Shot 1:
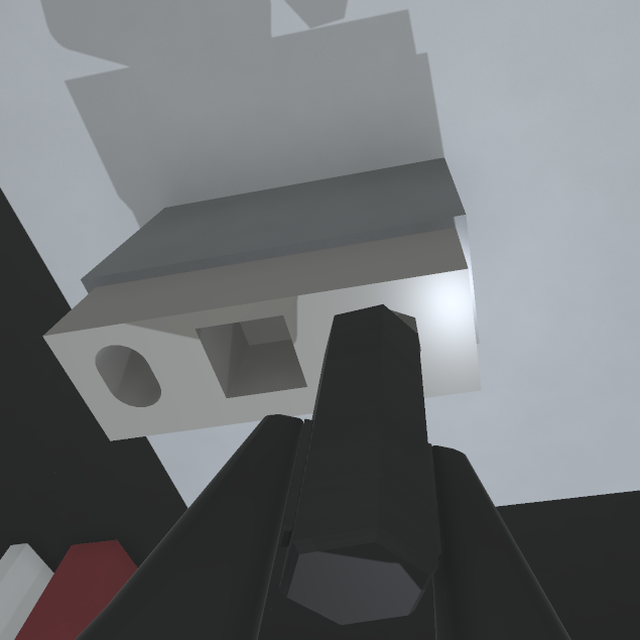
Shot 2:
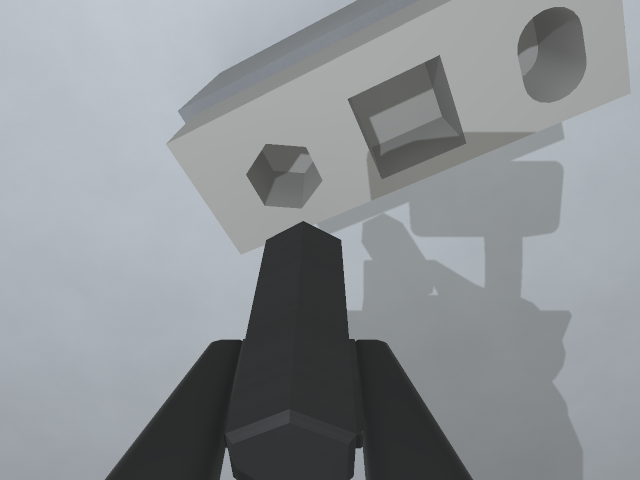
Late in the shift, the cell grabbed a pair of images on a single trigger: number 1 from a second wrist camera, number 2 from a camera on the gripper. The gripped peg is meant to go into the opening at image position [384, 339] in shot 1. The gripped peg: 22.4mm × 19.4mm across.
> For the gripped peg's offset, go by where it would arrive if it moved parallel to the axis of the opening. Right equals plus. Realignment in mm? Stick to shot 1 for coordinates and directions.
3.3 mm
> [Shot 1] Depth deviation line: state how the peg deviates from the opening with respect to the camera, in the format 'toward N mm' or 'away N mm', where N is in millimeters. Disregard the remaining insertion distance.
toward 14.1 mm
